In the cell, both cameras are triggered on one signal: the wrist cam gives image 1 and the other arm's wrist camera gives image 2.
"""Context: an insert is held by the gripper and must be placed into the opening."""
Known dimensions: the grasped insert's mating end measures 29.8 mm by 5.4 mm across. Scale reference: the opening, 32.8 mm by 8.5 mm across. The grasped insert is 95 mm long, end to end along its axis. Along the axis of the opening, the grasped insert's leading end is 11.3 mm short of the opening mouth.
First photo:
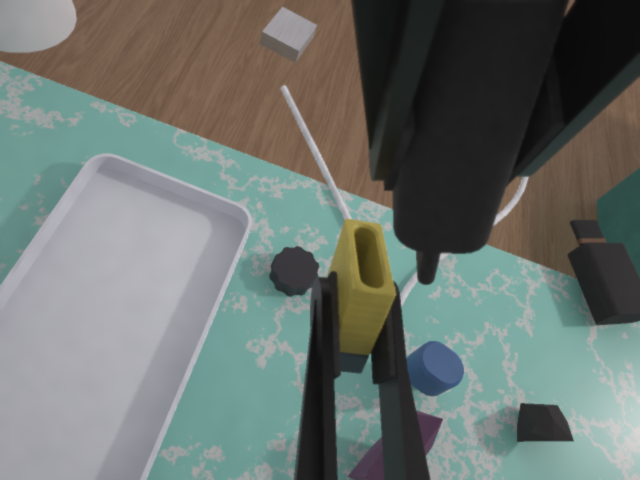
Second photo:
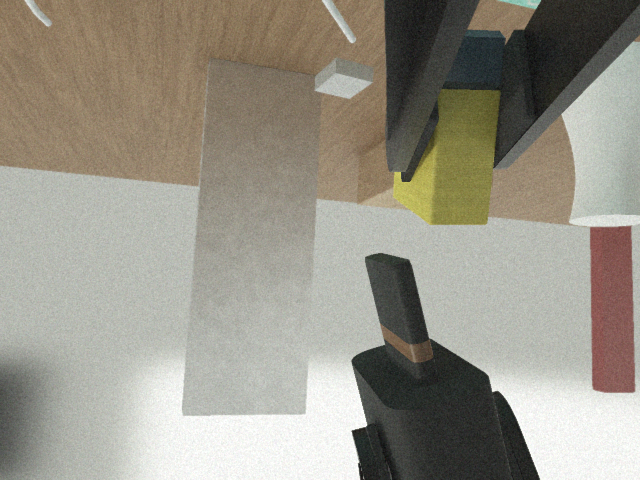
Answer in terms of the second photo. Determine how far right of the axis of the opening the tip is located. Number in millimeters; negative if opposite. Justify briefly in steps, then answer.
Tip at [385, 258], opening at [434, 209]
Gap along the axis ≈ 11.3 mm
Pushed straight in, it lands at [387, 215]
Its miss has a component of 46.7 px left
Scale that way ≈ 3.86 px/mm
Offset = 46.7 / 3.86 = 12.1 mm
=> -12.1
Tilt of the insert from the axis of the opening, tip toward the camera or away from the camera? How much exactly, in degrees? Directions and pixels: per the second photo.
Away, 7°
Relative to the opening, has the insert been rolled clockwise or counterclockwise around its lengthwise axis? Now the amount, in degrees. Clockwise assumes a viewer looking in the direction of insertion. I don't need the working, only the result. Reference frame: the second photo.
Clockwise, 5°
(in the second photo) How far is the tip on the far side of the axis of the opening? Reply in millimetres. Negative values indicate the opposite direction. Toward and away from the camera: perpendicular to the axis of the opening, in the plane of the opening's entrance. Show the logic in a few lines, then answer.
The second photo: tip at [385, 258], opening at [434, 209]
The first photo: tip at [423, 250], opening at [368, 253]
Let g be the gap along the axis, d the offset away from the second photo's camera, and s the offset to the right in the second photo
s ≈ -12.1 mm
In the second photo it looks 13.3 mm out along the axis: 0.98 g - 0.18 d - 0.01 s = 13.3
In the first photo it looks 7.2 mm out along the axis: 0.8 g + 0.5 d - 0.34 s = 7.2
Solving: g = 11.3 mm, d = -11.9 mm
=> -11.9
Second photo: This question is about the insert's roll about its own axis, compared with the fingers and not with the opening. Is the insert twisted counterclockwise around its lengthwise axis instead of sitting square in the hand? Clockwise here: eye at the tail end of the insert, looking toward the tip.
No
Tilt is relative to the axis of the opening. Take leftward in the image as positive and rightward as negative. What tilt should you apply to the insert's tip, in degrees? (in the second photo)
-17°
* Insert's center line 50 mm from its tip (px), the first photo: [447, 128]
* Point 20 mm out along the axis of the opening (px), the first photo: [385, 208]
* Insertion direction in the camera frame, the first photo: [-0.22, 0.76, 0.61]
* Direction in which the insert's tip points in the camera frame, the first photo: [0.02, 0.65, 0.76]
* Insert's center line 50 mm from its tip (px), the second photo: [428, 439]
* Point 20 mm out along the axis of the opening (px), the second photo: [429, 279]
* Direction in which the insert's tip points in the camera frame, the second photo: [-0.24, -0.97, -0.08]
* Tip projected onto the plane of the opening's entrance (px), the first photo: [412, 274]
